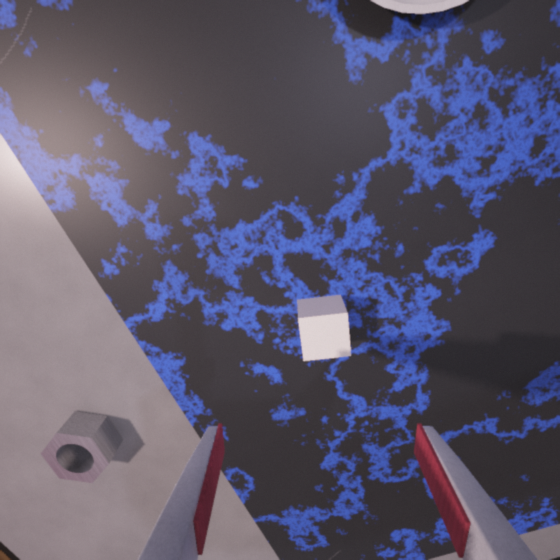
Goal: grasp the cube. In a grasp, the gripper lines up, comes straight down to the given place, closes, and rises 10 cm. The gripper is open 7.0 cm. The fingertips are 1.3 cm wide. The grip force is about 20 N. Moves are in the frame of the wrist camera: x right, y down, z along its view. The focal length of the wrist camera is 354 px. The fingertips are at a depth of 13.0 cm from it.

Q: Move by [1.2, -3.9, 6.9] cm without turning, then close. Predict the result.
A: It's held firmly, and lifts cleanly.
